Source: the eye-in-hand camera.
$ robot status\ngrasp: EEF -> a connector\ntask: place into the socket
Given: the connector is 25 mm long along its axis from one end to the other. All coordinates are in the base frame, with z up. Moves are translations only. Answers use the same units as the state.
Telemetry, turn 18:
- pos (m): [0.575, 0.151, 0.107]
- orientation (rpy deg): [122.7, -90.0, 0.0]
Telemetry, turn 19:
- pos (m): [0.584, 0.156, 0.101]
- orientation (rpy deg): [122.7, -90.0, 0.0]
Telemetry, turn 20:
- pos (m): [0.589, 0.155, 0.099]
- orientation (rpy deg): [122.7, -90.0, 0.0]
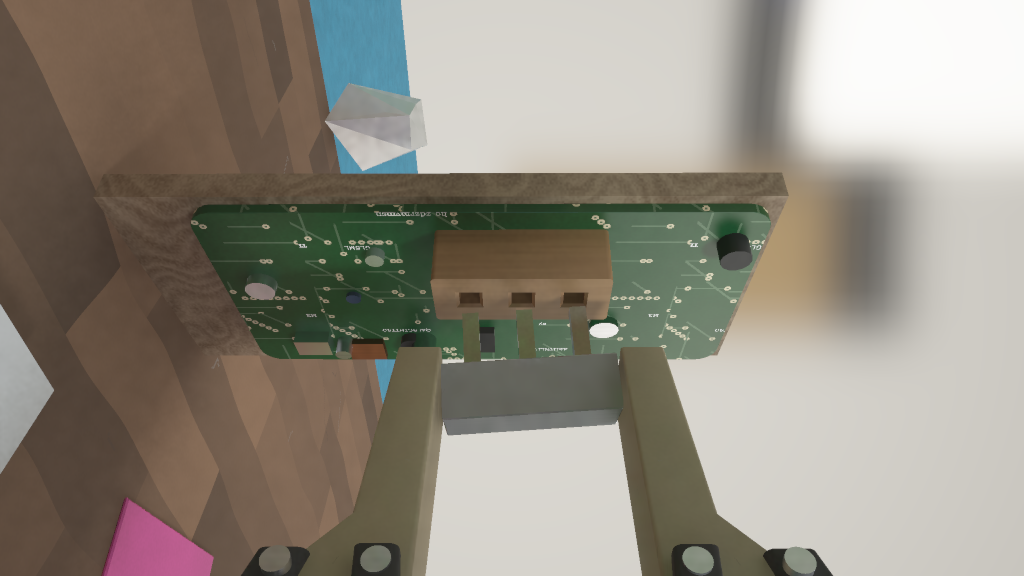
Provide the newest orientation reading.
[122.7, -90.0, 0.0]
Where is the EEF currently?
[0.589, 0.155, 0.099]
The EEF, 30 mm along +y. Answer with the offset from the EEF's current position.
[0.000, 0.030, 0.000]
